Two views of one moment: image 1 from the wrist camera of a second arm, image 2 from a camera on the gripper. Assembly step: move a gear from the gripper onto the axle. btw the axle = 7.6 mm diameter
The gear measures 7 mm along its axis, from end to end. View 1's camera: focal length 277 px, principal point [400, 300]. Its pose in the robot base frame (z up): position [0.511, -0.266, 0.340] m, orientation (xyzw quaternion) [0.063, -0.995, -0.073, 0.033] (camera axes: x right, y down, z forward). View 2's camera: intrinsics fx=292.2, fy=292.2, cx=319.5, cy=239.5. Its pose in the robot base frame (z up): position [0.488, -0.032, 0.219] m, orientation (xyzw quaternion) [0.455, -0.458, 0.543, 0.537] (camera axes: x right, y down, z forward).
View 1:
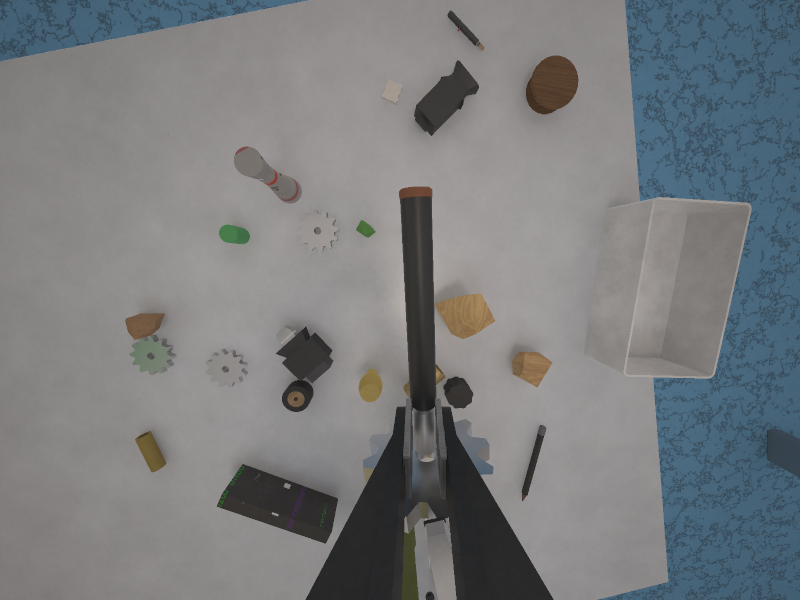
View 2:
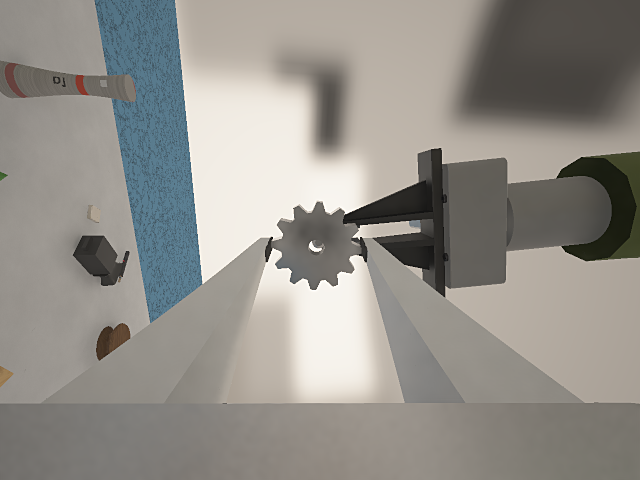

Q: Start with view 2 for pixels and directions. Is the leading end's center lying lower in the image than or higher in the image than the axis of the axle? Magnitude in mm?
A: 0.6 mm lower
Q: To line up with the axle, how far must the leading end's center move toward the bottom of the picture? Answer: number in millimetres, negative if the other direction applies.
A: -0.6
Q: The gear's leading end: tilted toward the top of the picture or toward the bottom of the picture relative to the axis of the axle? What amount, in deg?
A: 3 deg up
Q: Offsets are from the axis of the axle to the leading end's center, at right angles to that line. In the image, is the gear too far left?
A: Yes
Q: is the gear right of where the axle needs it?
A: no
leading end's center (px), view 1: [426, 452]
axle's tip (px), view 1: [425, 451]
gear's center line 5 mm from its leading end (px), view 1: [427, 462]
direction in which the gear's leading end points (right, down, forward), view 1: [-0.10, -0.95, -0.30]
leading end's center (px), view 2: [316, 244]
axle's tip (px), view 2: [318, 242]
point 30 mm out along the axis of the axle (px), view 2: [322, 255]
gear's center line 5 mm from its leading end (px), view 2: [316, 246]
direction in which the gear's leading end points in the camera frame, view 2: [-0.01, -0.23, 0.97]
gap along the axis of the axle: 1.9 mm
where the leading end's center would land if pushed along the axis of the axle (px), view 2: [316, 243]
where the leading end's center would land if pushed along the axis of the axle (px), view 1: [426, 448]
